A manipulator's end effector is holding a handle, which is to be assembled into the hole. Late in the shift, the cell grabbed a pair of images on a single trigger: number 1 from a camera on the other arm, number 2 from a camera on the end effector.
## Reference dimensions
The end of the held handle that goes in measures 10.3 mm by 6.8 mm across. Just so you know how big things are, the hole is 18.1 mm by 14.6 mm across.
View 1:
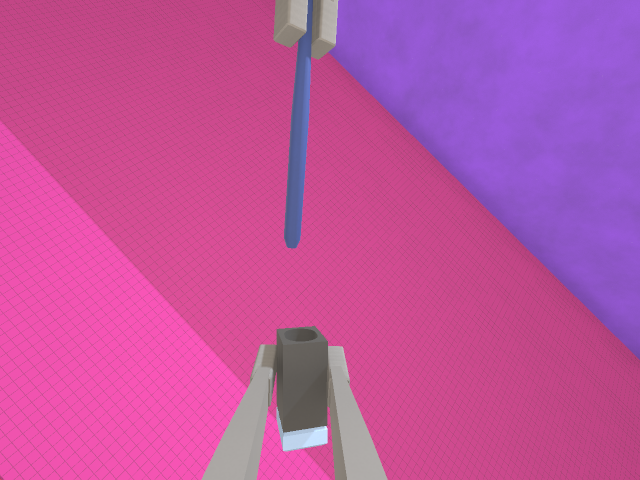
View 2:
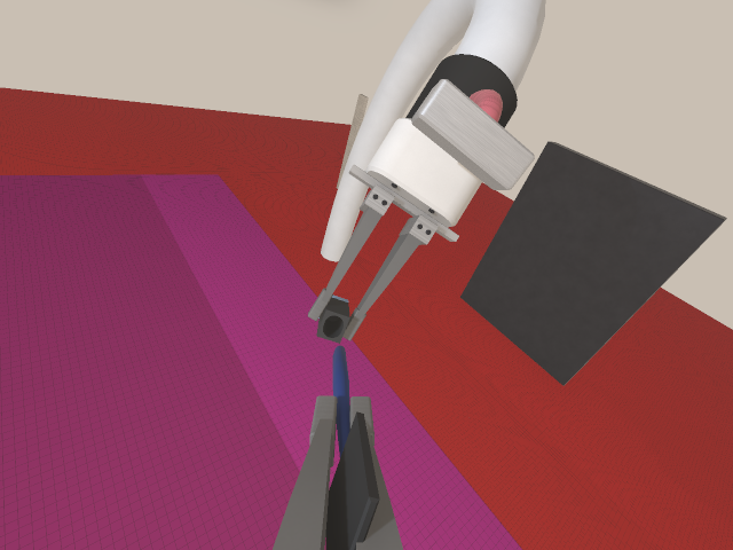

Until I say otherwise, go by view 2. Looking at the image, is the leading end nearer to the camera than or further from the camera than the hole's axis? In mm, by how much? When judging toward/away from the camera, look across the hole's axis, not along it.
Further, 1.1 mm
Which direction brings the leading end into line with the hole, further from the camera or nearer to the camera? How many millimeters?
Nearer, 1.1 mm
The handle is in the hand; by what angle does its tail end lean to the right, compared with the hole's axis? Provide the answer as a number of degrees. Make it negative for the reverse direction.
+1
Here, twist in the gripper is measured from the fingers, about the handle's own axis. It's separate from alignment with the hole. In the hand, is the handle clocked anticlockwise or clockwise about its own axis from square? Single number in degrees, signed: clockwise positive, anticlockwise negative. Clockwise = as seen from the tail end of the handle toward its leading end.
+17
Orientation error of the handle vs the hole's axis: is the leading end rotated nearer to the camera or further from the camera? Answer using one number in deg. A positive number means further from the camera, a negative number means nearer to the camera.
+9
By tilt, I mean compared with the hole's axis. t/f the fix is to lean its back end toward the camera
false
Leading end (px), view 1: (291, 247)
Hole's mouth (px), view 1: (300, 334)
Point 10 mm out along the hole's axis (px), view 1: (300, 312)
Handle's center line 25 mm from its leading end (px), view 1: (295, 190)
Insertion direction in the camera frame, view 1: [0.00, 1.00, 0.01]
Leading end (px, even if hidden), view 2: (339, 351)
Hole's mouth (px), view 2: (333, 326)
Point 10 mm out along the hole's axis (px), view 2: (333, 332)
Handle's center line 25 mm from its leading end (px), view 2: (339, 364)
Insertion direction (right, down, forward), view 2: [-0.08, -0.23, 0.97]
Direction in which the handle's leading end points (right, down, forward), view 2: [-0.10, -0.08, 0.99]
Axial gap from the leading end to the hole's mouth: 39.5 mm
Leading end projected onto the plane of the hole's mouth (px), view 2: (338, 328)
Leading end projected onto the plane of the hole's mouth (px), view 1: (291, 335)
